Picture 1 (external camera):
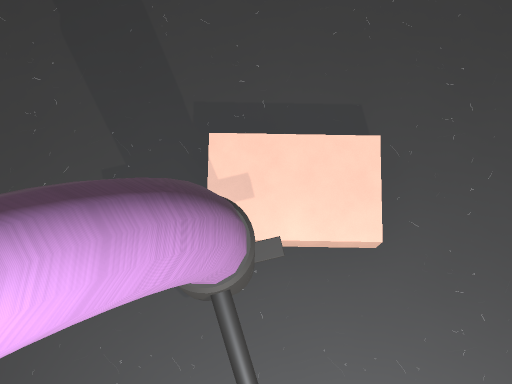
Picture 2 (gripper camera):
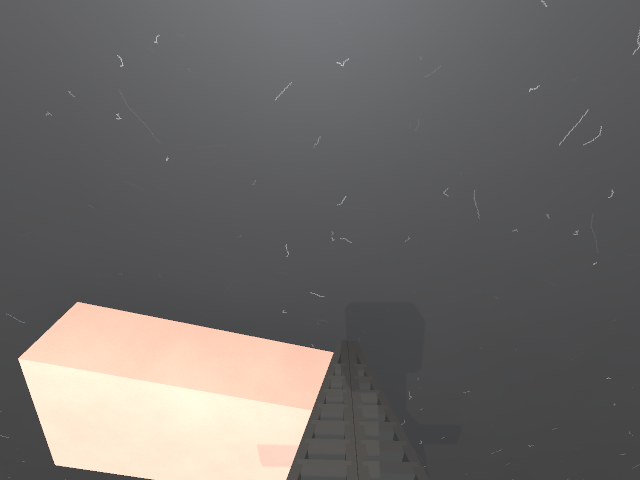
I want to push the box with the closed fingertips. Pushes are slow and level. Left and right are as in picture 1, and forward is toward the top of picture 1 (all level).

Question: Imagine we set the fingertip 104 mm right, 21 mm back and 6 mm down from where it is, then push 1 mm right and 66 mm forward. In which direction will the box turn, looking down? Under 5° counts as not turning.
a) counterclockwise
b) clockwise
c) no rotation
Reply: a
